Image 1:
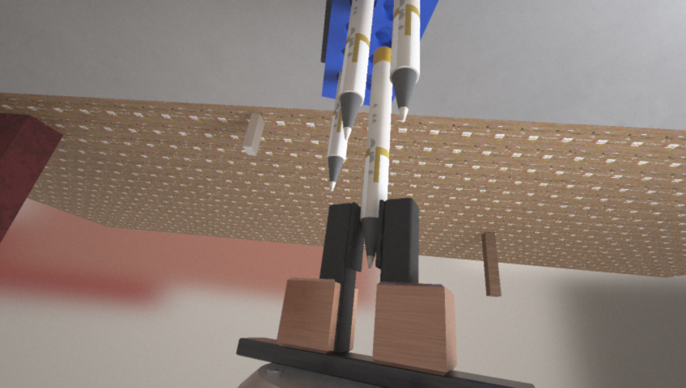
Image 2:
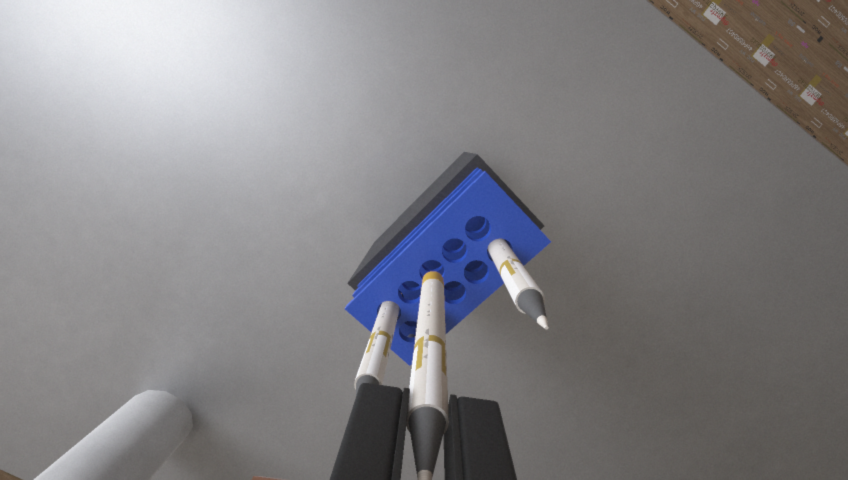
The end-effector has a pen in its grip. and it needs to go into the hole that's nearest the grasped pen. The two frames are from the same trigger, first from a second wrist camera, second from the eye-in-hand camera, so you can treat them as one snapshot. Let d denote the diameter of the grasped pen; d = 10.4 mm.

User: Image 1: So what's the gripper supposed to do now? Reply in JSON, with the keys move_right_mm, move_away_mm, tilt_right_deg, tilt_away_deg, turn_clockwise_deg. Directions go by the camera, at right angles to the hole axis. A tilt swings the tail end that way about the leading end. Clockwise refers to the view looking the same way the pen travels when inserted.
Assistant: {"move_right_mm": 0.8, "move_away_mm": -0.1, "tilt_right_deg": 0, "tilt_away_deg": 0, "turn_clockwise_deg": 0}
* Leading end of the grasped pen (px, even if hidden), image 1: (383, 53)
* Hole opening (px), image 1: (386, 38)
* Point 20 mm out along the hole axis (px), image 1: (384, 65)
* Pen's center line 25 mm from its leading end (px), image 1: (381, 90)
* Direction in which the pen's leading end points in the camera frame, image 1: [0.09, -0.92, 0.39]
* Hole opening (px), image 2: (431, 271)
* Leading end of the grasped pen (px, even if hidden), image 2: (433, 280)
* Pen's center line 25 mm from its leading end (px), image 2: (432, 301)
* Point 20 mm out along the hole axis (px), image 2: (431, 286)
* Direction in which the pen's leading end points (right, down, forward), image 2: [0.02, -0.26, 0.97]
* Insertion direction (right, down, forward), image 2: [0.02, -0.26, 0.96]
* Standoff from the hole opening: 11 mm
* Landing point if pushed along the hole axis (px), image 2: (433, 272)
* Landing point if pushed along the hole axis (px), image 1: (384, 38)
